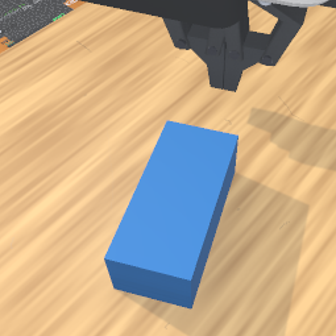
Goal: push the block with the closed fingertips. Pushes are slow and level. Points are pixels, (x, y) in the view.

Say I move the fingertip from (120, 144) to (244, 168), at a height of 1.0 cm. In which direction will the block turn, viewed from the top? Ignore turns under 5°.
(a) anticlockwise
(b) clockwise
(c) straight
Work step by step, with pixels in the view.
In the view, it goes mostly right.
The center of mass is at (178, 209).
The push's line passes above the center of mass.
Pushing right, above the center of mass, turns it clockwise.
Answer: b
